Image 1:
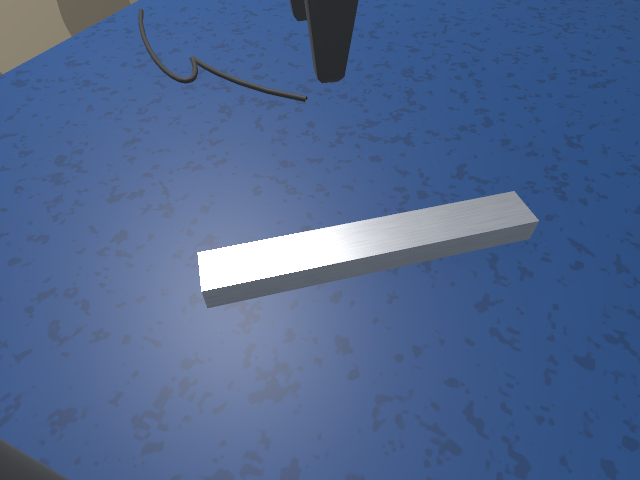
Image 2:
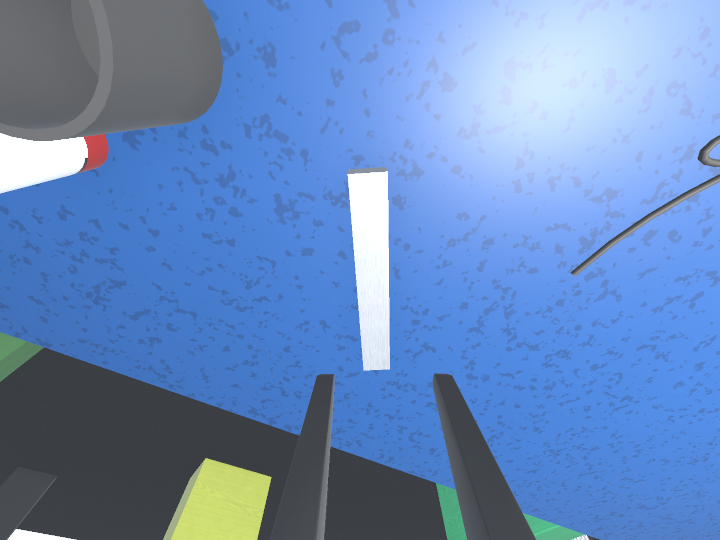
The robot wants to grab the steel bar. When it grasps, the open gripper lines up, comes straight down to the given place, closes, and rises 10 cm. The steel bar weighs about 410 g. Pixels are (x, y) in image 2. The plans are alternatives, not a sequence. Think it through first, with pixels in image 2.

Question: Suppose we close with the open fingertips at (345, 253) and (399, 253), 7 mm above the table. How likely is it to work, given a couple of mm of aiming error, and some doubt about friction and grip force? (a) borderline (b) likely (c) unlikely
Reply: Way in: clear.
The fingers overlap it by 6 mm from their tips.
Width at the pads: 22 mm
Once gripped, the pads press on it head-on.
Weight: about 410 g
Center of mass: (372, 286), 28 mm horizontally from the middle of where it's gripped
The pads can hold that.
Answer: b

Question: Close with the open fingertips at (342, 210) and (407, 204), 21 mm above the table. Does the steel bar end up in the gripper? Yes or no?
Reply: Way in: clear.
Between the pads: nothing. They close 8 mm short of it.
Answer: No

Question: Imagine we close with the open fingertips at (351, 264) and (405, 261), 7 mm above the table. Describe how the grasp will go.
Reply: Way in: clear.
The fingers overlap it by 7 mm from their tips.
Width at the pads: 22 mm
Once gripped, the pads press on it head-on.
Weight: about 410 g
Center of mass: (372, 286), 21 mm horizontally from the middle of where it's gripped
The pads can hold that.
Answer: It's held firmly, and lifts cleanly.

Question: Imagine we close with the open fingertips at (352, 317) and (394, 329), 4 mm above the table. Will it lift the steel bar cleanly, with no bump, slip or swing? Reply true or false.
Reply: Way in: clear.
The fingers overlap it by 9 mm from their tips.
Width at the pads: 28 mm
Once gripped, the pads press on it about 25° from head-on.
Weight: about 410 g
Center of mass: (372, 286), 38 mm horizontally from the middle of where it's gripped
That's more twist than the pads can resist.
Answer: false

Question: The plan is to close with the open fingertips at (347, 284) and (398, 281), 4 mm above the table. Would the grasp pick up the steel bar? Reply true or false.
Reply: Way in: clear.
The fingers overlap it by 9 mm from their tips.
Width at the pads: 22 mm
Once gripped, the pads press on it head-on.
Weight: about 410 g
Center of mass: (372, 286), 2 mm horizontally from the middle of where it's gripped
The pads can hold that.
Answer: true

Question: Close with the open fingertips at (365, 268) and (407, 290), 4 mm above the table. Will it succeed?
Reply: Way in: a finger hits the steel bar at (366, 272).
Answer: No.
